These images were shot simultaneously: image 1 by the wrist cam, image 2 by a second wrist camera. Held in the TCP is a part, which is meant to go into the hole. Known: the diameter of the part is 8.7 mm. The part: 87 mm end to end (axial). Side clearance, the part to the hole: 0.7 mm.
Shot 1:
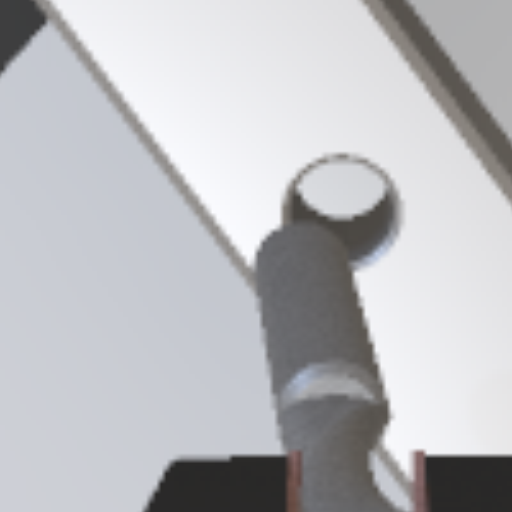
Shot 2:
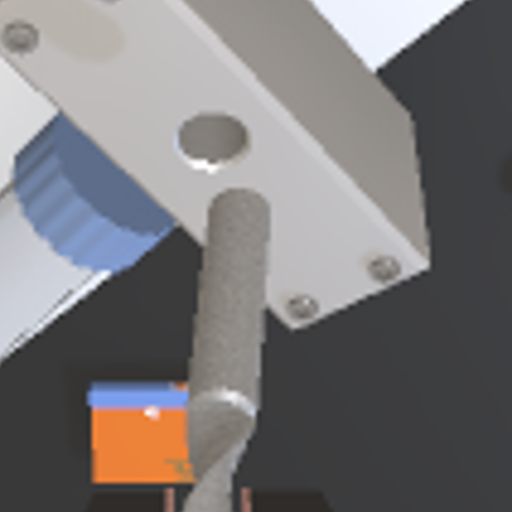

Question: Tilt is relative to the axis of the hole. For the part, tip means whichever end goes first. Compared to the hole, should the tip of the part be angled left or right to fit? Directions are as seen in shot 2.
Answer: Left.
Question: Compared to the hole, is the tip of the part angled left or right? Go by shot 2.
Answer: Right.
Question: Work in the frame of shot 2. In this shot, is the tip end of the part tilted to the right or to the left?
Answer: It's tilted to the right.
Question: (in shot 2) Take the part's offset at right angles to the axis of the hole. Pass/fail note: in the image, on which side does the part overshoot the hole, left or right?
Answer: Right
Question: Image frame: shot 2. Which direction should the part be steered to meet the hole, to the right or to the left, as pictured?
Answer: It should be steered to the left.
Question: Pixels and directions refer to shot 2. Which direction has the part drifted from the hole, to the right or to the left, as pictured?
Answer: It has drifted to the right.
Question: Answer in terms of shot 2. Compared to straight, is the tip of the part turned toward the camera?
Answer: No
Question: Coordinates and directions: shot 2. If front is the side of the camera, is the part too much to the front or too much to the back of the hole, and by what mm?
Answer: Too much to the front, 1 mm.
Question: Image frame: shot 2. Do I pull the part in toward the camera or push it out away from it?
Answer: Push it out away from the camera, 1 mm.
